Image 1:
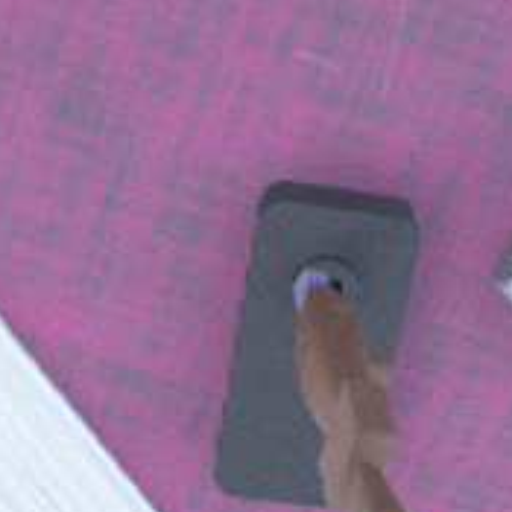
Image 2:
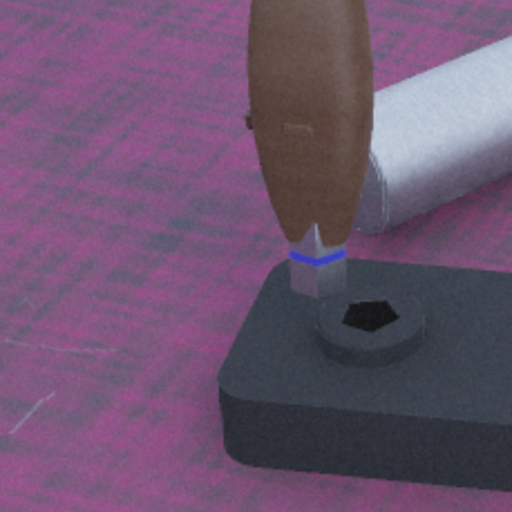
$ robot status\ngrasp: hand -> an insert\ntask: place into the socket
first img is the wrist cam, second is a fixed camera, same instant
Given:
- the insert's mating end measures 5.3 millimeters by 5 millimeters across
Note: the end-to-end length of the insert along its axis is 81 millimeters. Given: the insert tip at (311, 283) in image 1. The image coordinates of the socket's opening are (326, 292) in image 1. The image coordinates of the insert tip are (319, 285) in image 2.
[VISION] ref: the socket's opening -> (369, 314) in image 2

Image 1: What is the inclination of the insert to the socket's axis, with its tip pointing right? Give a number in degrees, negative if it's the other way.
-6

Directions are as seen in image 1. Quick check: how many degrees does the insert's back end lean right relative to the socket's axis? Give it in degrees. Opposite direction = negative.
6
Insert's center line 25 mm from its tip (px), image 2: (309, 44)

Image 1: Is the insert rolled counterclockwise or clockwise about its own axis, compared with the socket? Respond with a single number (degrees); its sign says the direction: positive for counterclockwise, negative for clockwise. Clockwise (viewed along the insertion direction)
-5
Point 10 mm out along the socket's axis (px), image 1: (328, 324)
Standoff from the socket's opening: 5.1 mm
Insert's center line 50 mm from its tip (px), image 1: (365, 485)
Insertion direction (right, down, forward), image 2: [-0.02, 0.86, 0.52]
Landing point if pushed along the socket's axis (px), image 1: (310, 267)

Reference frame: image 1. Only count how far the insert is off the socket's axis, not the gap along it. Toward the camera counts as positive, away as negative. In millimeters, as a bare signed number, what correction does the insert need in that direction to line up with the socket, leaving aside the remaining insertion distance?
-4.4

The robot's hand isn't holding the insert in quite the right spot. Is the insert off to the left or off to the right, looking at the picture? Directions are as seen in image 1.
It's off to the left.

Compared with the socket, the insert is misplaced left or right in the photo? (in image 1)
Left
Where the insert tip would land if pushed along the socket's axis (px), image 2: (322, 329)

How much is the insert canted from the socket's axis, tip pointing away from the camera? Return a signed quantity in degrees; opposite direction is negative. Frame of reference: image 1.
-1

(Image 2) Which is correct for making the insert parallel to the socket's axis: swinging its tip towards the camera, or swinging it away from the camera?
Away

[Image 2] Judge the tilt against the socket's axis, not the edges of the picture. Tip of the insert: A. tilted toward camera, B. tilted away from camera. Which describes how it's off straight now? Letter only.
A

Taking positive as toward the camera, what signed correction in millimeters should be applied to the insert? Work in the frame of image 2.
-1.8 mm

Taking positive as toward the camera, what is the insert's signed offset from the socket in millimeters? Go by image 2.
+1.8 mm
